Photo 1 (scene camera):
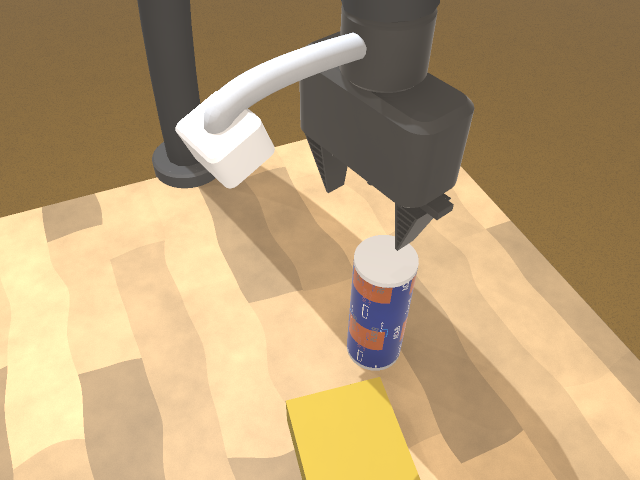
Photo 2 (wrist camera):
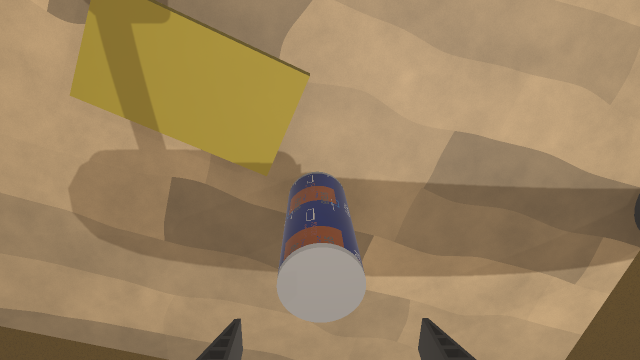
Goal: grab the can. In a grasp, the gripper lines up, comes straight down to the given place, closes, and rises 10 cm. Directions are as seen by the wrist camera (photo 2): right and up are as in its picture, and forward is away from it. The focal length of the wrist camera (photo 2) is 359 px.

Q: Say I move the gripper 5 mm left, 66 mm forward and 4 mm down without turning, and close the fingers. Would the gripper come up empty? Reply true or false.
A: true

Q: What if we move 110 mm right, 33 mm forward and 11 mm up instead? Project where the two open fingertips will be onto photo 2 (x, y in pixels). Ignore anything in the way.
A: (482, 282) and (624, 282)

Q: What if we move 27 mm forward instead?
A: (254, 309) and (403, 309)

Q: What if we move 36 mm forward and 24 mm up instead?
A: (257, 255) and (400, 256)

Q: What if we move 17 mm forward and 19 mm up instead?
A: (250, 275) and (409, 275)

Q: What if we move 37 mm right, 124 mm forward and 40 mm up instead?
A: (327, 208) and (422, 209)

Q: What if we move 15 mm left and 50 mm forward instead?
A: (234, 294) and (366, 294)

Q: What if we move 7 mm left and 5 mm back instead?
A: (220, 339) and (404, 338)
